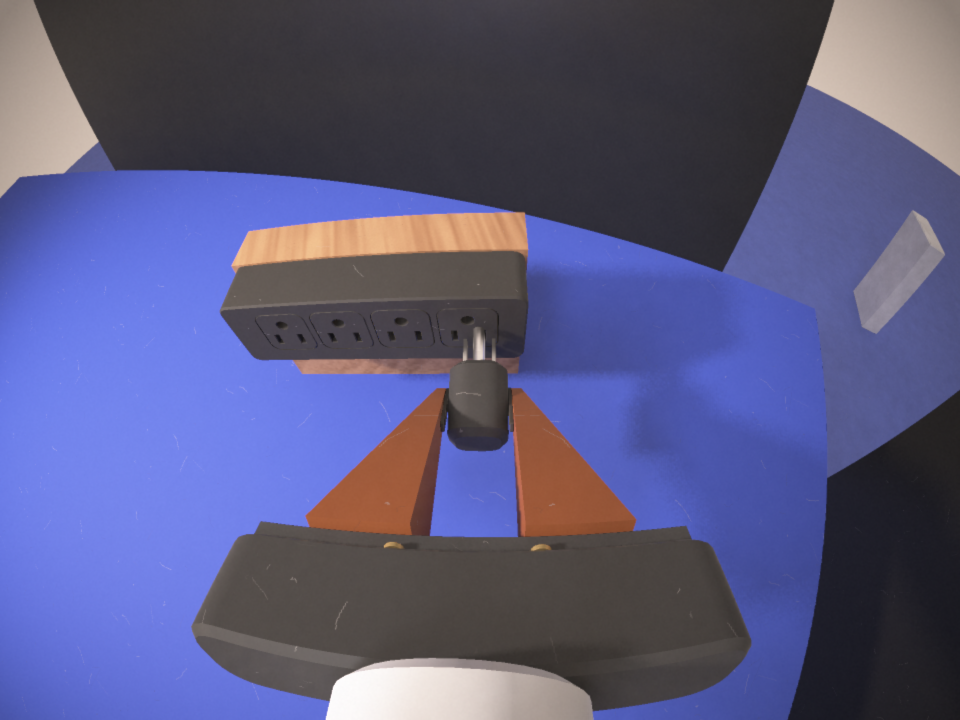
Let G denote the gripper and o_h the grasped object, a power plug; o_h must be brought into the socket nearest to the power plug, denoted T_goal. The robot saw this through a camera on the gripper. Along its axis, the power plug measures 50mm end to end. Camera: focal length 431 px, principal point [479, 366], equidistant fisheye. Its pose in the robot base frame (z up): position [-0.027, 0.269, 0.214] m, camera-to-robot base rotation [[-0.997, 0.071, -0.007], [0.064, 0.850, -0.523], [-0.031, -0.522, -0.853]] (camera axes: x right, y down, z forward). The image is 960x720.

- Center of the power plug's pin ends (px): [479, 335]
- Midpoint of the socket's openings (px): [468, 328]
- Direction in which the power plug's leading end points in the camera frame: [0.01, -0.89, 0.45]
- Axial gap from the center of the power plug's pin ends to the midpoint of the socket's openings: 0.002 m
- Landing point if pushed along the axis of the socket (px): [479, 332]
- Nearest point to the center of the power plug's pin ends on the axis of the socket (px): [468, 332]
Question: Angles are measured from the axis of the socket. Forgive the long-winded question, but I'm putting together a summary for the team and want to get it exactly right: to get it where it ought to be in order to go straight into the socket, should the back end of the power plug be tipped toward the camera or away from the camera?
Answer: Toward
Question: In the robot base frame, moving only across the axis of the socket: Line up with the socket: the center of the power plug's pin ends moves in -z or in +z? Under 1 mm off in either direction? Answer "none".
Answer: +z
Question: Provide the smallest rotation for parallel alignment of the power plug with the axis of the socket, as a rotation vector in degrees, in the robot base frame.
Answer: [5, 0, 0]
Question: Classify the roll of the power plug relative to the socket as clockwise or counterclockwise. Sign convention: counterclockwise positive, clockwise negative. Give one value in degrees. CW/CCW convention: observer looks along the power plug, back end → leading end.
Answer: 0
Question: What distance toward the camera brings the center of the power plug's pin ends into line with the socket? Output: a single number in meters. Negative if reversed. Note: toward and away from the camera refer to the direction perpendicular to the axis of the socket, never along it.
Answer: 0.002
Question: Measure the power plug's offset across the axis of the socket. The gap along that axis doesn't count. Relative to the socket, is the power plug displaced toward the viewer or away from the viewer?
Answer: Away from the viewer
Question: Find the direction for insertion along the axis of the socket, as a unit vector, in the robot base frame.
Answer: [-0.08, -1.00, 0.00]
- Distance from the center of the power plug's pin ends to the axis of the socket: 0.005 m
